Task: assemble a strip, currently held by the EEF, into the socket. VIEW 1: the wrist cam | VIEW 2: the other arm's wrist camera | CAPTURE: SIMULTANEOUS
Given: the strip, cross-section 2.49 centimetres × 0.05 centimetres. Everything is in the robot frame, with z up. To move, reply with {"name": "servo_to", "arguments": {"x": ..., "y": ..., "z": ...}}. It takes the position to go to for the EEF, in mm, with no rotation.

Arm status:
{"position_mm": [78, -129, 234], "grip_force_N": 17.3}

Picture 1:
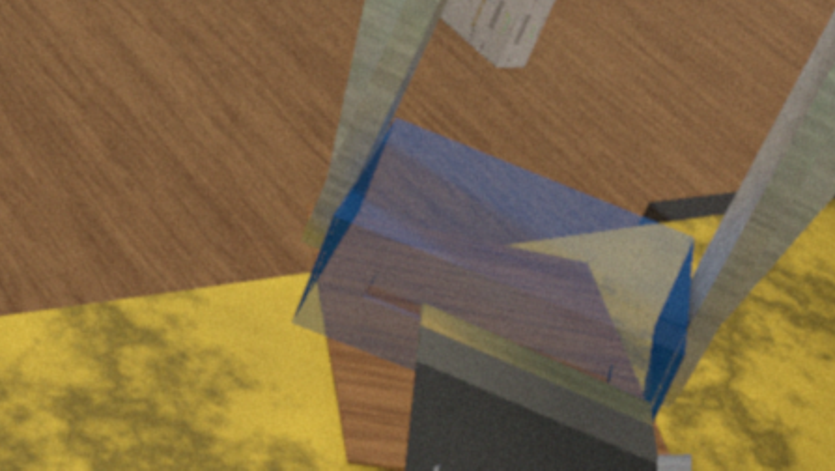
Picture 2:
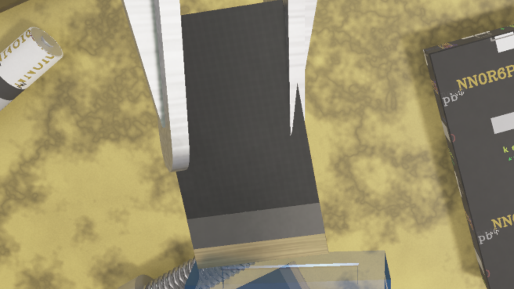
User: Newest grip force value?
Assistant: 17.3 N
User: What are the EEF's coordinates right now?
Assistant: [78, -129, 234]
